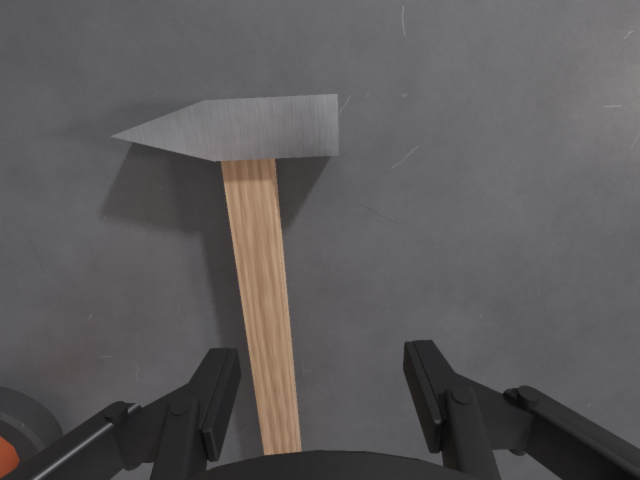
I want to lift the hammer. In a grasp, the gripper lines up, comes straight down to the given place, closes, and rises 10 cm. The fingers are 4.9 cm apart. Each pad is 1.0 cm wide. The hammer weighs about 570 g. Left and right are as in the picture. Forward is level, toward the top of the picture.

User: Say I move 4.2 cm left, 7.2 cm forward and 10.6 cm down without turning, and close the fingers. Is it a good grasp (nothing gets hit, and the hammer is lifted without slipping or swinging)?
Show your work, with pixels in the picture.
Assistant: Open fingertips: (186, 99) and (284, 95)
Their height above the table: 0.9 cm
Way in: a finger hits the hammer at (283, 106).
Answer: No

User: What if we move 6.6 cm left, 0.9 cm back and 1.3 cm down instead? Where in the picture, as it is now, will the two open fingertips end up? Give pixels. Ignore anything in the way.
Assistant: (56, 356) and (198, 351)

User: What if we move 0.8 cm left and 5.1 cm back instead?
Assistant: (229, 475) and (367, 470)
